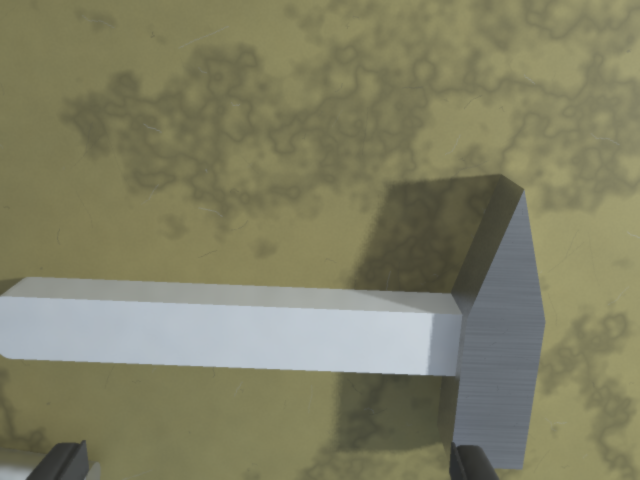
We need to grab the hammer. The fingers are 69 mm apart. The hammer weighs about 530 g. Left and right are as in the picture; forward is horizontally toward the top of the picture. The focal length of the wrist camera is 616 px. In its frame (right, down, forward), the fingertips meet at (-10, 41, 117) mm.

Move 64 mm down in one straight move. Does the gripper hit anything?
No
